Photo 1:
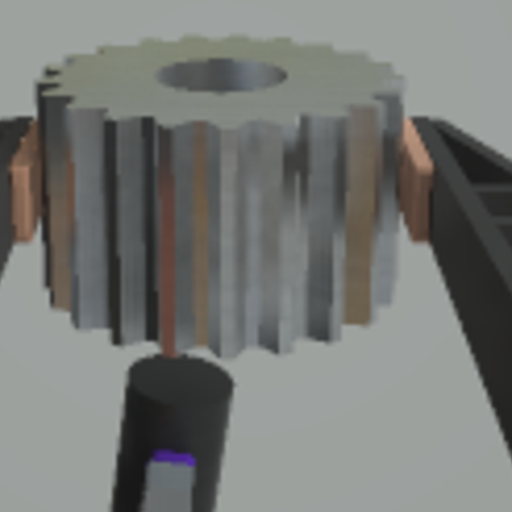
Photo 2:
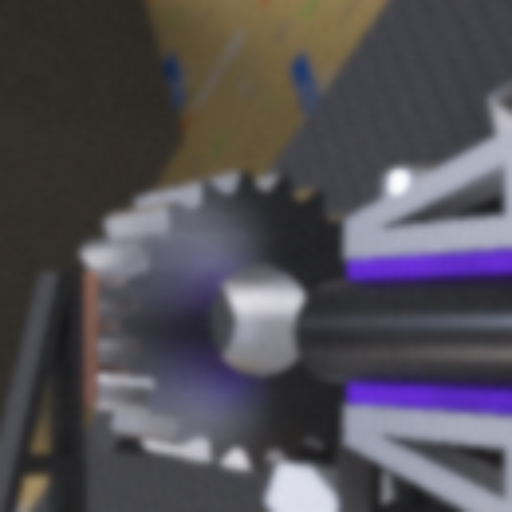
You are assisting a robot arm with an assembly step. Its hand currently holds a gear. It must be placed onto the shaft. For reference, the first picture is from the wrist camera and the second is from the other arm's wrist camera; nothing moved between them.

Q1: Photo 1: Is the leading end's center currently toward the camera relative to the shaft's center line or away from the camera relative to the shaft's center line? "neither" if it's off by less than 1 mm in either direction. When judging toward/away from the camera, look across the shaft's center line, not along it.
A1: Away
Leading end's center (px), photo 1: (220, 278)
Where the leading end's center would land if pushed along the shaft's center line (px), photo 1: (206, 375)
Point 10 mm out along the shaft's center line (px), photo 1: (193, 287)
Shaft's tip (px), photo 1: (181, 379)
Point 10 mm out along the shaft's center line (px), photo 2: (282, 331)
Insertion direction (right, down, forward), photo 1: [-0.13, 0.95, 0.29]
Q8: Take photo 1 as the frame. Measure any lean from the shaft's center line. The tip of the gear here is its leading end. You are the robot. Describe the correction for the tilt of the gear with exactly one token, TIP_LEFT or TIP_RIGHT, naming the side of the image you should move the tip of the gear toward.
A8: TIP_LEFT
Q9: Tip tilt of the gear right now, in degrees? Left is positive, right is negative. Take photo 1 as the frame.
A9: -8°
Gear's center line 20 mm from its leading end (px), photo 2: (193, 321)
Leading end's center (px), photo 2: (260, 320)
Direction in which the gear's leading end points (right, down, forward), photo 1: [0.00, 0.96, 0.30]
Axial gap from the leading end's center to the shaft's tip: 10.8 mm
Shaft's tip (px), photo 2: (333, 331)
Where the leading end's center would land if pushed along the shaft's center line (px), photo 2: (315, 319)
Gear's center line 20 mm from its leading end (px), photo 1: (220, 81)
